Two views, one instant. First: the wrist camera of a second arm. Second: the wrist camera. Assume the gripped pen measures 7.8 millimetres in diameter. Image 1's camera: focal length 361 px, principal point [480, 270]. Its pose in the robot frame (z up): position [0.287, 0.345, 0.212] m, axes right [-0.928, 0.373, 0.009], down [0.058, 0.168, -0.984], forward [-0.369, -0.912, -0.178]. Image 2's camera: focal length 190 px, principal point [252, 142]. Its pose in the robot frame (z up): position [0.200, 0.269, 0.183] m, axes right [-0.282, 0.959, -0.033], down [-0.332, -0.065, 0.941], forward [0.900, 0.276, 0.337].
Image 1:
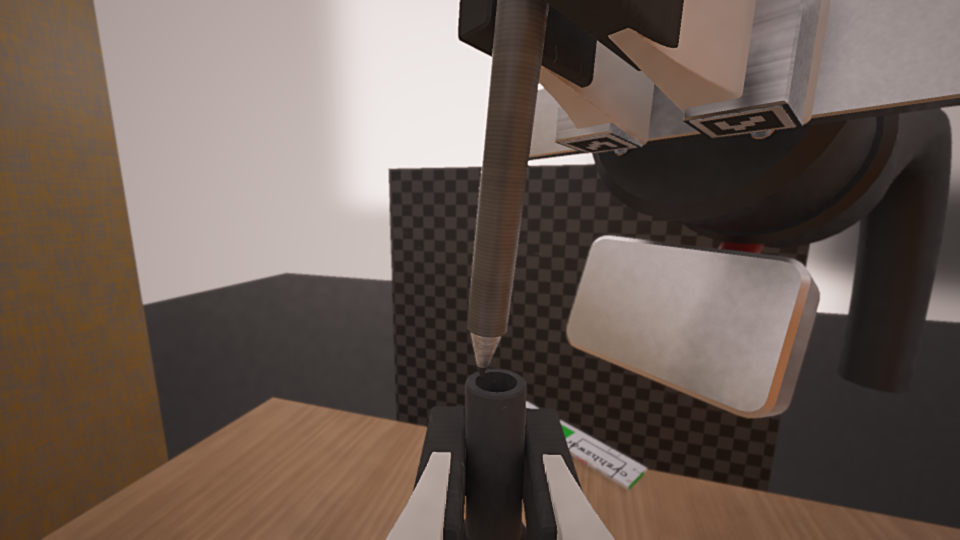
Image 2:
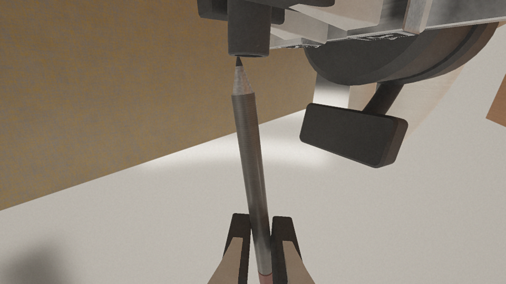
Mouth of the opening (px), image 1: [496, 381]
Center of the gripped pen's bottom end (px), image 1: [481, 376]
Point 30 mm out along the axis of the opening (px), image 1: [498, 228]
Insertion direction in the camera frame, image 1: [-0.01, 0.98, 0.18]
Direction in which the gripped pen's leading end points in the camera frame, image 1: [-0.10, 0.95, 0.30]
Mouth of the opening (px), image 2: [248, 55]
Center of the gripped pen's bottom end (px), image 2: [238, 56]
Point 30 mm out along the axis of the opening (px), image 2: [246, 150]
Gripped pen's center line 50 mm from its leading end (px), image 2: [256, 195]
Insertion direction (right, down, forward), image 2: [0.03, -0.94, -0.34]
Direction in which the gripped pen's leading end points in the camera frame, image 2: [-0.12, -0.93, -0.34]
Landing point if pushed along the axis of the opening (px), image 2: [238, 55]
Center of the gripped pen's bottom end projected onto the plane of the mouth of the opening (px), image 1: [481, 377]
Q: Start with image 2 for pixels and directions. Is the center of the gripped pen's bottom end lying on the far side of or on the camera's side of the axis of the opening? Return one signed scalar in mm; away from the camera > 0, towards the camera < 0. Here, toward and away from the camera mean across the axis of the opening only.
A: 1.3
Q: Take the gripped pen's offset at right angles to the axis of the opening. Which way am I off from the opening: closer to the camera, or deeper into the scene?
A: Deeper into the scene.
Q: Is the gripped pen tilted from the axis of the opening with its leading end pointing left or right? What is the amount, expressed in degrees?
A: Left, 9 degrees
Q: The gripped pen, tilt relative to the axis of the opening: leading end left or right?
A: Left
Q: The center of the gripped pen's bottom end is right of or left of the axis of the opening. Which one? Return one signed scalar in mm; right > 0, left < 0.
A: -3.1
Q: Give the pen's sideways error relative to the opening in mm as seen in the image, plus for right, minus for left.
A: -3.1 mm
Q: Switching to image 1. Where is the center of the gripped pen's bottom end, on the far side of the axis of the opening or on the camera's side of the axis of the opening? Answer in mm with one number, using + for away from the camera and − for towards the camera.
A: 1.7
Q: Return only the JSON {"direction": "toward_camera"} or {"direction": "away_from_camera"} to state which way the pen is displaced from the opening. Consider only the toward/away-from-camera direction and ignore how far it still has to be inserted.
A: {"direction": "away_from_camera"}
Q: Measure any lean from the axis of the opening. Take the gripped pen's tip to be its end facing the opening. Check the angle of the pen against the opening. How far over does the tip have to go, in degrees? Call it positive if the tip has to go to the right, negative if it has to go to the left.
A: +5°
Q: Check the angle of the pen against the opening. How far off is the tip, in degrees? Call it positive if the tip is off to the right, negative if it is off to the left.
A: -5°
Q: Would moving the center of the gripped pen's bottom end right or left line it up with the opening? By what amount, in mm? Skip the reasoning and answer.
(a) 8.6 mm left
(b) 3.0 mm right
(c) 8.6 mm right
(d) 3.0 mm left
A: b
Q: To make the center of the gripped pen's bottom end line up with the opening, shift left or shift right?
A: Right
